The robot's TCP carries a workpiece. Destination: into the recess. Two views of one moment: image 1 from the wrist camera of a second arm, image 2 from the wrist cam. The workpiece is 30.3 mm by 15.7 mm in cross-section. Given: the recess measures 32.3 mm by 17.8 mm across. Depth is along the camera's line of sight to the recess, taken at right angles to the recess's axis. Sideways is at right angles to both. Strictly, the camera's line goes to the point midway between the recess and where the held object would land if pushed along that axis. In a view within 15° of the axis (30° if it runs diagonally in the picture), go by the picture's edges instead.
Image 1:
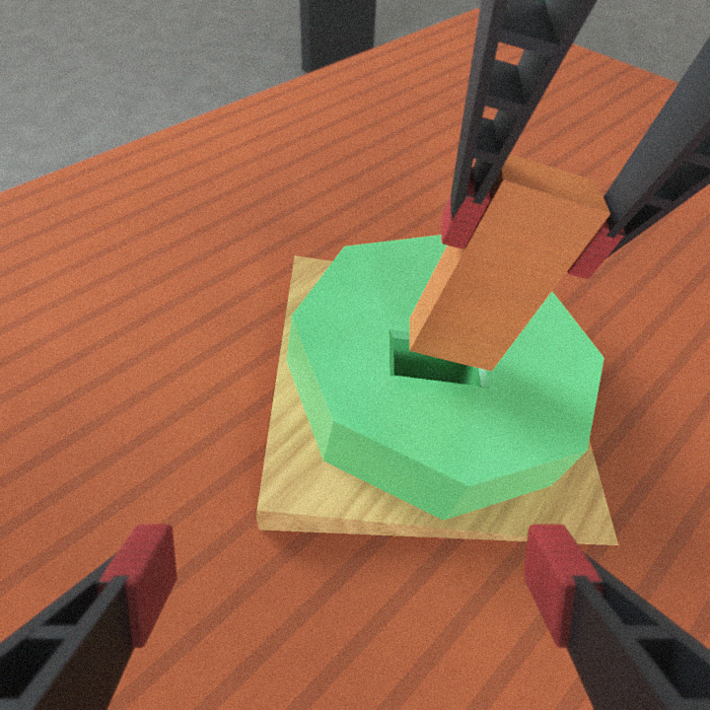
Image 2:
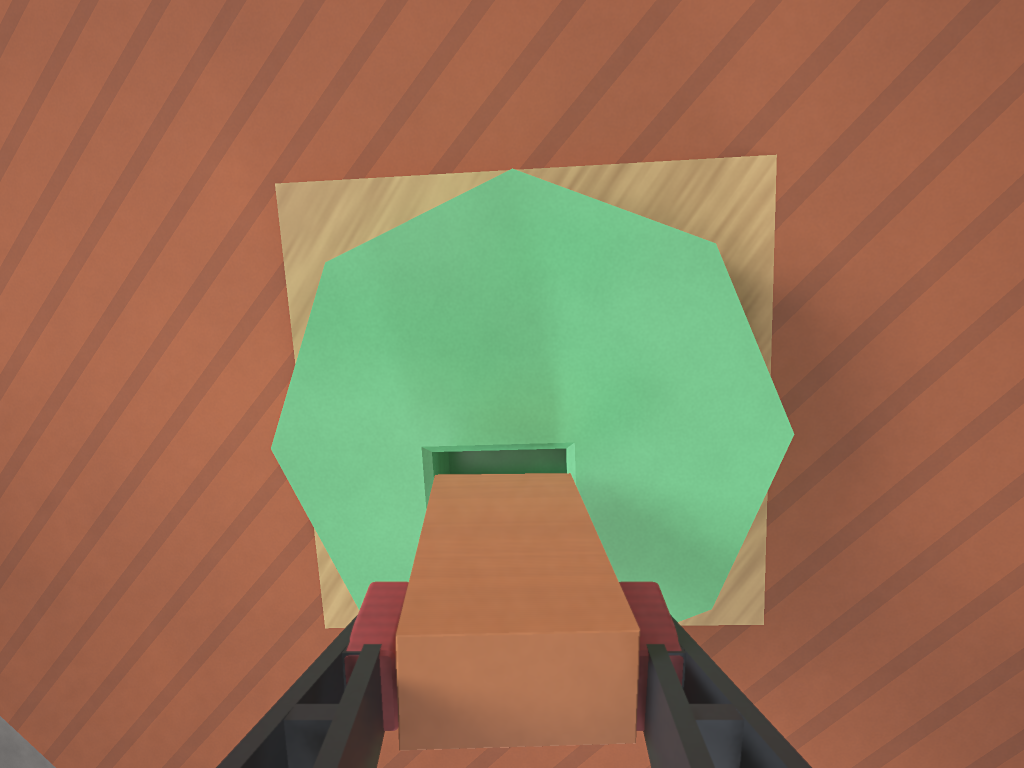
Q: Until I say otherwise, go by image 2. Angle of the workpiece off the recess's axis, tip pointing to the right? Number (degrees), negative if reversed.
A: -6
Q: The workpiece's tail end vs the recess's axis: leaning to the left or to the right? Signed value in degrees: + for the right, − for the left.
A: 6
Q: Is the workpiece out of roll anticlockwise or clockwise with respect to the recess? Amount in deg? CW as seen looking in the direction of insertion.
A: 3° clockwise
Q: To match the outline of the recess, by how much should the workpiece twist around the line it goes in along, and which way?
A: Anticlockwise, 3°.
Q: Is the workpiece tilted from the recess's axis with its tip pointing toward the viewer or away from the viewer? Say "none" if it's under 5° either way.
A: none
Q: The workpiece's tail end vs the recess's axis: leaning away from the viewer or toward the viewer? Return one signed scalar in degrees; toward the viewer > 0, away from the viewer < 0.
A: 3
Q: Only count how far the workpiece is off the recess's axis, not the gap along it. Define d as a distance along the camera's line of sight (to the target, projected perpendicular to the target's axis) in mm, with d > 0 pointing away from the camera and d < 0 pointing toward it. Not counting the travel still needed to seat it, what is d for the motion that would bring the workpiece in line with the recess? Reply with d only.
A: -0.6
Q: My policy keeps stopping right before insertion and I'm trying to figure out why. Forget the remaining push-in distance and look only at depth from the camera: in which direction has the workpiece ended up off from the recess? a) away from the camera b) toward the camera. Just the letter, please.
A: a
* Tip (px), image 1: [449, 344]
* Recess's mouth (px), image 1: [437, 358]
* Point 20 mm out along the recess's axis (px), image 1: [454, 321]
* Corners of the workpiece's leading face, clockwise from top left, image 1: [409, 318], [487, 338], [491, 371], [409, 351]
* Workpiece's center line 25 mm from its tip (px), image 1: [481, 294]
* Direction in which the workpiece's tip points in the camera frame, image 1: [-0.27, 0.62, 0.73]
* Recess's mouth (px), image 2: [499, 488]
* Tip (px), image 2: [503, 507]
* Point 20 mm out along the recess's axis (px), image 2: [491, 522]
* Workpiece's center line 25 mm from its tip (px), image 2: [507, 553]
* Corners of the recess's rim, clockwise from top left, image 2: [430, 454], [566, 450], [568, 522], [435, 524]
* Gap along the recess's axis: 9.4 mm
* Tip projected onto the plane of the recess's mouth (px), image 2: [506, 492]
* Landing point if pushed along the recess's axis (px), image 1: [442, 361]
